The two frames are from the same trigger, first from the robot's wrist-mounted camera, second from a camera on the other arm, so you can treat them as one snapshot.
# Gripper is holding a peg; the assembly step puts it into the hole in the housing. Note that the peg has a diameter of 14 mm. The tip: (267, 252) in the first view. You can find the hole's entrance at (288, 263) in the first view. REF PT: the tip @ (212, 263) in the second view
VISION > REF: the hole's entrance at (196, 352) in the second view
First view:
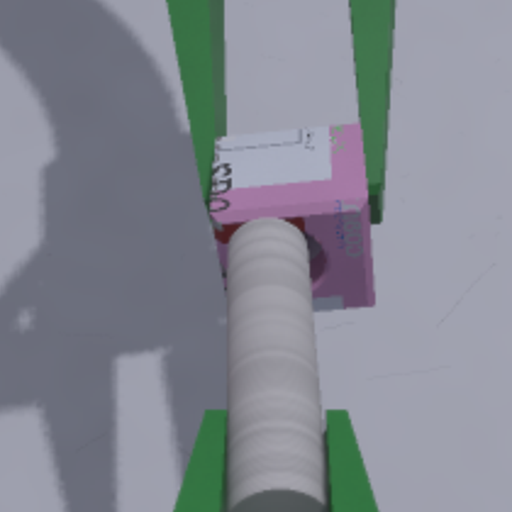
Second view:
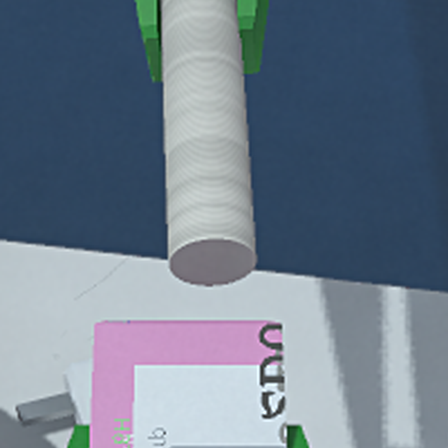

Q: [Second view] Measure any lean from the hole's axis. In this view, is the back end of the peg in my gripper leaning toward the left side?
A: Yes
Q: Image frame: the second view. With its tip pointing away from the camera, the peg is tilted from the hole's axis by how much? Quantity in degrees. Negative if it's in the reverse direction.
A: 2
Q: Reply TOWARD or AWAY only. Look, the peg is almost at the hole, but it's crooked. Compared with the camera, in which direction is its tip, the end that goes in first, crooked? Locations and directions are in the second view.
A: AWAY
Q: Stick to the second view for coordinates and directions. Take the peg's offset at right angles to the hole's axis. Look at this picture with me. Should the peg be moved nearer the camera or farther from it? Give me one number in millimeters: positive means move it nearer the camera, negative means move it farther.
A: -10.5 mm
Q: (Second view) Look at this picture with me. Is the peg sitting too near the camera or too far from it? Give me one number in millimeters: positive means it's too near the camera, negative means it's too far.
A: +10.5 mm
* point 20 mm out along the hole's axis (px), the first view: (289, 333)
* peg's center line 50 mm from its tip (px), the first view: (275, 452)
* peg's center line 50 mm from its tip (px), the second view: (200, 21)
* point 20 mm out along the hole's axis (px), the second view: (196, 251)
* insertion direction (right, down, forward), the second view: [0.00, 0.92, -0.40]
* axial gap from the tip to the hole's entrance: 10.4 mm
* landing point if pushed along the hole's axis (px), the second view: (213, 319)
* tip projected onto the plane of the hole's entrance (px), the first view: (268, 218)
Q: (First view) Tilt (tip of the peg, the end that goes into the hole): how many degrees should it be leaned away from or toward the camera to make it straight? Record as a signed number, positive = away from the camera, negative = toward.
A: -2°
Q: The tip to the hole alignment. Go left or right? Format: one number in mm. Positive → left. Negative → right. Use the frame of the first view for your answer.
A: -3.7
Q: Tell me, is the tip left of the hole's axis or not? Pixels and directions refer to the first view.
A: yes
